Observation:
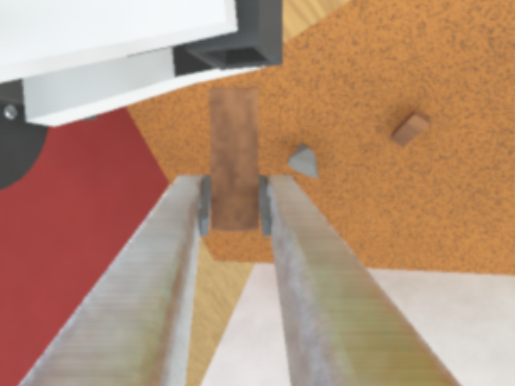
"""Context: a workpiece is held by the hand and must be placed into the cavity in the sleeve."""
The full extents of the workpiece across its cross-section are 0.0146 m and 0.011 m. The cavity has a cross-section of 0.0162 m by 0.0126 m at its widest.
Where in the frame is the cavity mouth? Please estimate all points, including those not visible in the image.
[237, 59]
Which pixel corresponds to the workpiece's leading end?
[233, 92]
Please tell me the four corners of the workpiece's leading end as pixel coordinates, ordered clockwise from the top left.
[211, 87], [255, 86], [252, 96], [213, 96]
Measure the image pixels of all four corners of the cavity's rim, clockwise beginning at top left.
[202, 53], [250, 48], [269, 64], [225, 68]
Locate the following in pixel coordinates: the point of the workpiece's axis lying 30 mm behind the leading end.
[234, 216]
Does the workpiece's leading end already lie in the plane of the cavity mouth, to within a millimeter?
no
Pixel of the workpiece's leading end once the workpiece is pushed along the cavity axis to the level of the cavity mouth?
[233, 49]
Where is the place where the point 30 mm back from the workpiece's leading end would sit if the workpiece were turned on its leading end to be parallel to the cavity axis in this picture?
[233, 216]
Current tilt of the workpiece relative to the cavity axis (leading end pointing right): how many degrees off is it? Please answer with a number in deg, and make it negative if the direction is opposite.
-1
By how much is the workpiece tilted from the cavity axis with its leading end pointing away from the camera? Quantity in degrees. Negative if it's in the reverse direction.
-1
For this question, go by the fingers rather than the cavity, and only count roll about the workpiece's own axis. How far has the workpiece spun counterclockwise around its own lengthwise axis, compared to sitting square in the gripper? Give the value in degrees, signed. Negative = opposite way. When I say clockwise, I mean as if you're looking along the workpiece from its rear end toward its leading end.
0
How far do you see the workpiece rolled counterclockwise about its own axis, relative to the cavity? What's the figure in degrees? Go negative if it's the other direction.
-21
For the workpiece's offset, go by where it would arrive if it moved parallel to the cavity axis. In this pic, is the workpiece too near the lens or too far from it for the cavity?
Too near
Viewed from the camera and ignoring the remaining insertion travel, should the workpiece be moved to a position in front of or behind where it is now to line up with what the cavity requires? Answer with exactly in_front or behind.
behind
